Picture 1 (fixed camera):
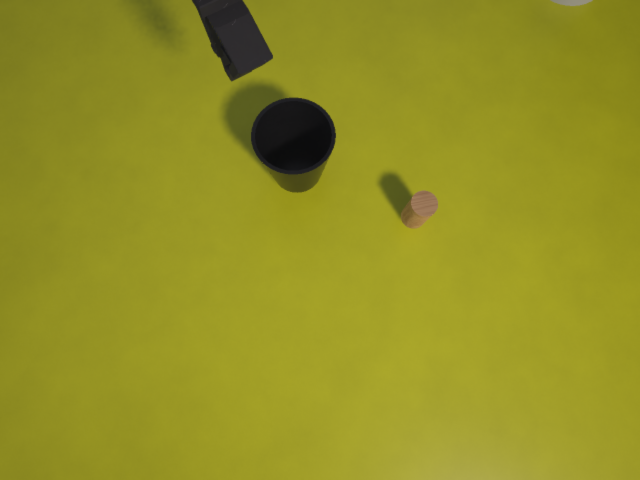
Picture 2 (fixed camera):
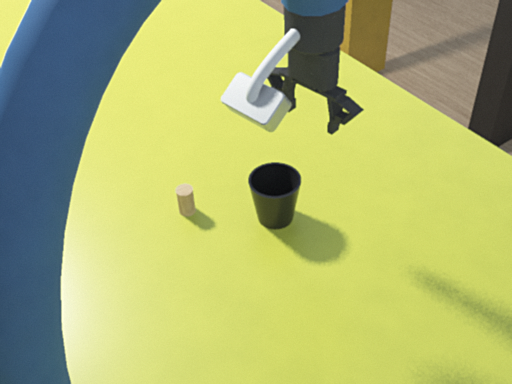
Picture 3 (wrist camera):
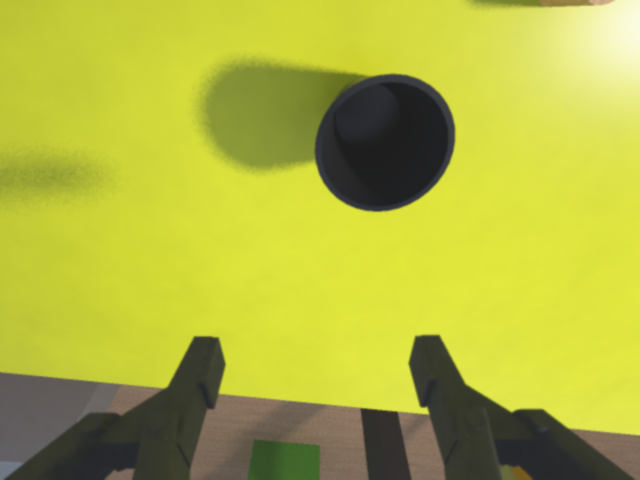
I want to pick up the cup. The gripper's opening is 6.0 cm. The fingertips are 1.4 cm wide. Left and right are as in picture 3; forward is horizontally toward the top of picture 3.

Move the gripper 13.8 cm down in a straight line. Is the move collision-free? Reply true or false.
false
